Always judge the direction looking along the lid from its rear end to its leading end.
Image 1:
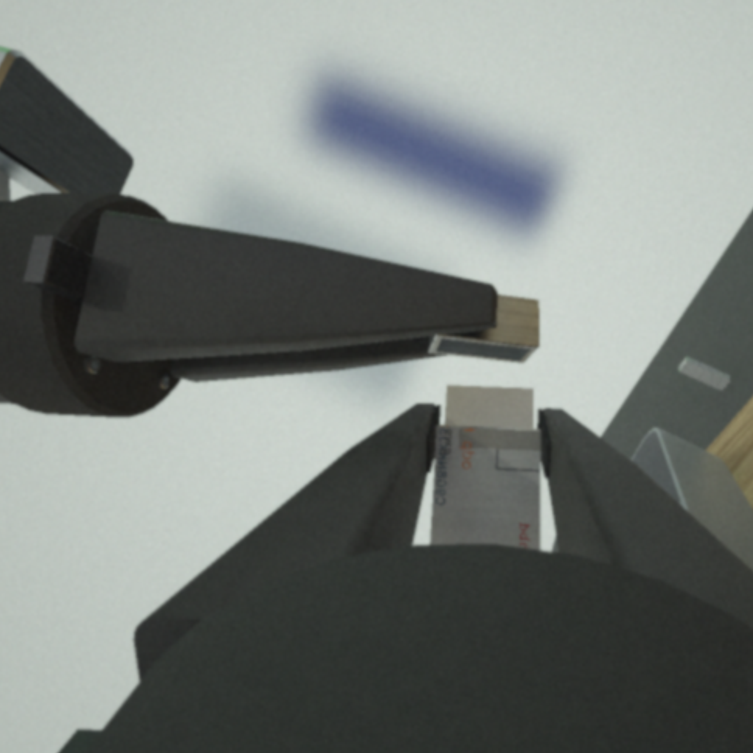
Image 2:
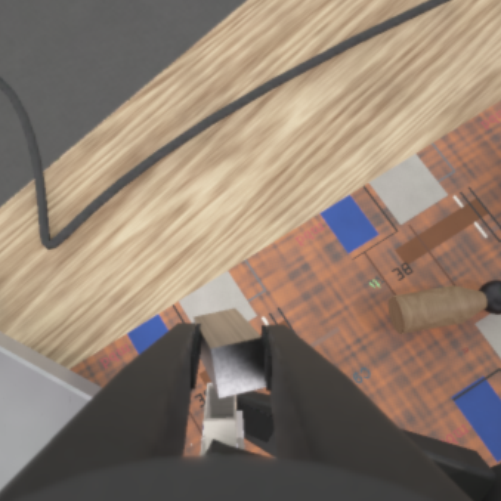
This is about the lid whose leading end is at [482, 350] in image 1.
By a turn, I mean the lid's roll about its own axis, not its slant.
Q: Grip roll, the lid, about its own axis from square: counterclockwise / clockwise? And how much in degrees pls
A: Counterclockwise, 13.8°
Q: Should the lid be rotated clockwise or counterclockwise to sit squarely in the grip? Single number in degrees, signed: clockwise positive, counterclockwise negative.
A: 13.8
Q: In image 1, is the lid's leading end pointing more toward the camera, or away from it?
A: Toward
